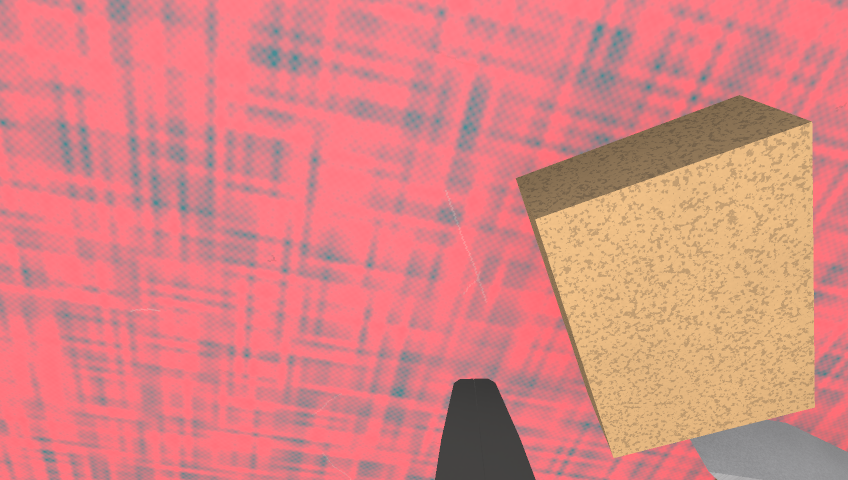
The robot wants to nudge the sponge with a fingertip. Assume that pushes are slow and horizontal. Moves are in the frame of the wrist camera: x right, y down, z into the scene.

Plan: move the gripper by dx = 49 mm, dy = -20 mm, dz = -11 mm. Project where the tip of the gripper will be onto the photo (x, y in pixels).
[651, 322]

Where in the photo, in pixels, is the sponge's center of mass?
[669, 296]

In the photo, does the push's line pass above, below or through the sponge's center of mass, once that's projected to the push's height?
Through it

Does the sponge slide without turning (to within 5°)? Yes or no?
Yes

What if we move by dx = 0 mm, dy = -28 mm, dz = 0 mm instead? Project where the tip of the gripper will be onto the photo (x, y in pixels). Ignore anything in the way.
[473, 290]
